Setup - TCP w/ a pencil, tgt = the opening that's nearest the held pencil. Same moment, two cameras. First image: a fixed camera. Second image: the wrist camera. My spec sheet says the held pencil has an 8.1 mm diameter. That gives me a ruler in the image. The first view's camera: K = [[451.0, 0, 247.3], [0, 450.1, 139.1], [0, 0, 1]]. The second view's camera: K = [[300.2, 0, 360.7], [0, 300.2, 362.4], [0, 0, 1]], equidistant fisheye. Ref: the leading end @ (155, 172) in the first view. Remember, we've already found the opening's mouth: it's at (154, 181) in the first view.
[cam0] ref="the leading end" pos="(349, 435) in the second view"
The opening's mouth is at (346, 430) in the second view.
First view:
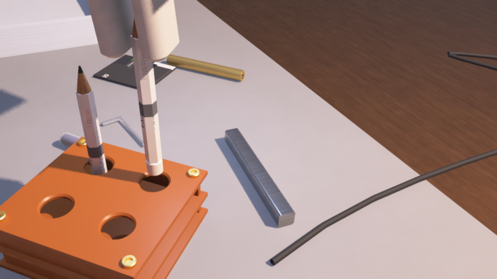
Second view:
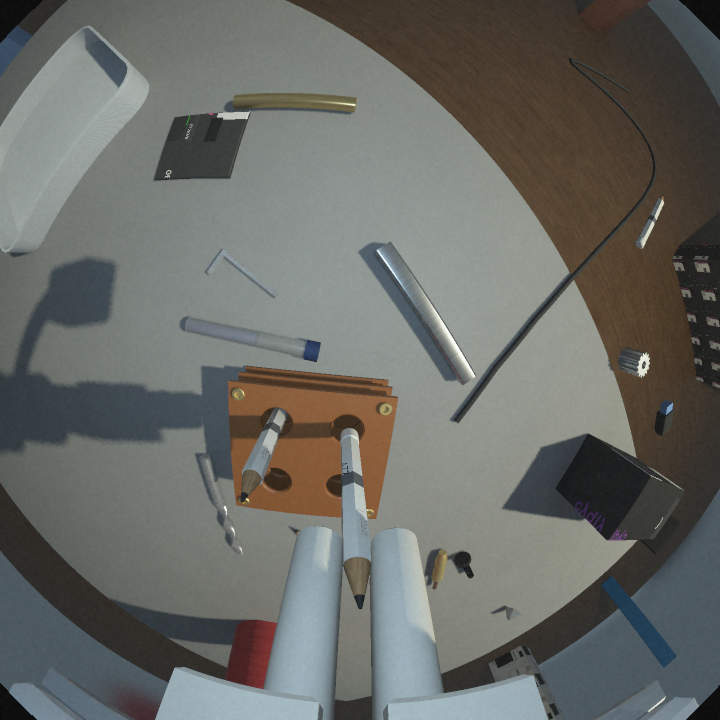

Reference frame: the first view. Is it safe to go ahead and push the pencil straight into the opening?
Yes. It's lined up and straight, so slide it straight in.
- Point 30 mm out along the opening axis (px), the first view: (149, 133)
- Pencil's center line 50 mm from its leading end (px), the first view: (145, 86)
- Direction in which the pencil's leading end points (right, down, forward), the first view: [-0.03, 0.81, 0.58]
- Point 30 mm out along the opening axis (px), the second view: (349, 463)
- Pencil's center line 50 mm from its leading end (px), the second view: (353, 506)
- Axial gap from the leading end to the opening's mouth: 6.0 mm
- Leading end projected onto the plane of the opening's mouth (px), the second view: (348, 429)
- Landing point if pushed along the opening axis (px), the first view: (156, 180)
